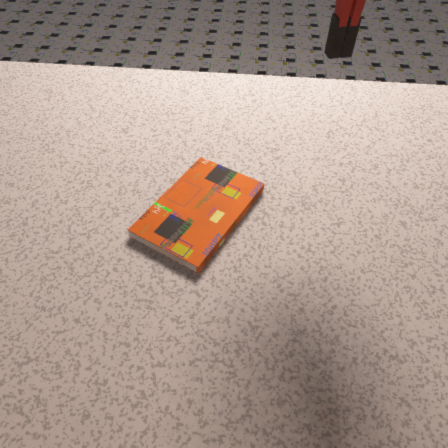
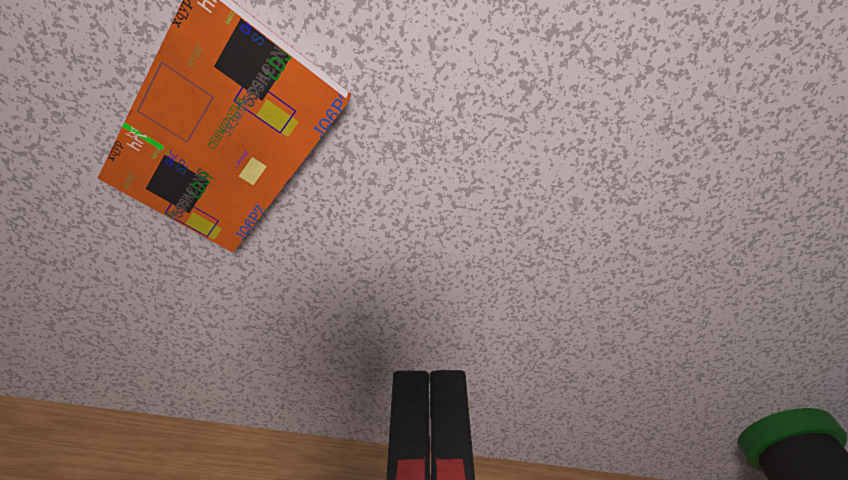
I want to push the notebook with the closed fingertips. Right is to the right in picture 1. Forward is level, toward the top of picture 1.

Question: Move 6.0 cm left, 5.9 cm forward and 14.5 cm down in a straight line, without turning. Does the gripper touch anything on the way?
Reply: No.
